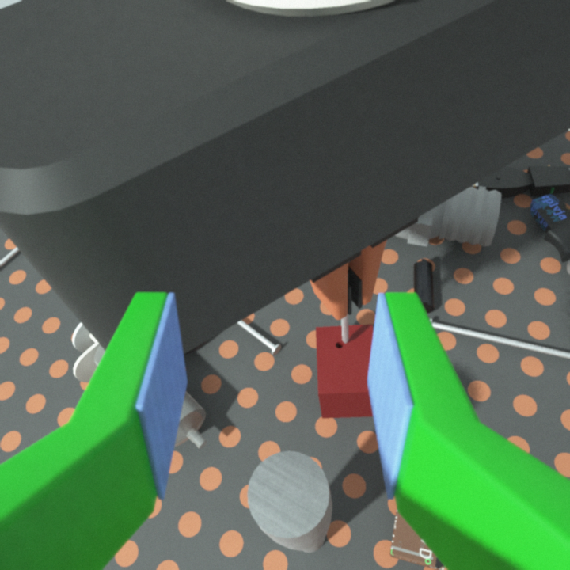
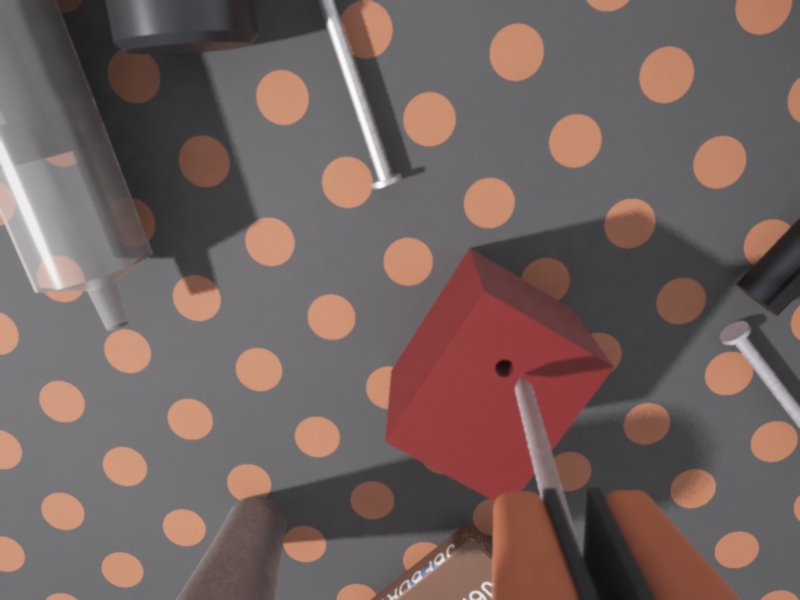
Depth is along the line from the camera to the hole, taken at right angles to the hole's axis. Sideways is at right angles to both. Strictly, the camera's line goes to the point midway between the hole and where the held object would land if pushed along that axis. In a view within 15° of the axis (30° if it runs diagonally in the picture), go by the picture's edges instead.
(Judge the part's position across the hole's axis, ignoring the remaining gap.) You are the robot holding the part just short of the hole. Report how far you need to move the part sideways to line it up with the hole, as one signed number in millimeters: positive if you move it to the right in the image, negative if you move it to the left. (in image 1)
-2.9 mm
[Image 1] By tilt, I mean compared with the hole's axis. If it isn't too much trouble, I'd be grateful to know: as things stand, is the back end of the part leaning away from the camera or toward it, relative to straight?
Toward
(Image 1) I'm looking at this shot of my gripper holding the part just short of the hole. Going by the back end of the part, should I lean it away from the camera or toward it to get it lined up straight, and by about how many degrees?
Away from the camera, 3.1°
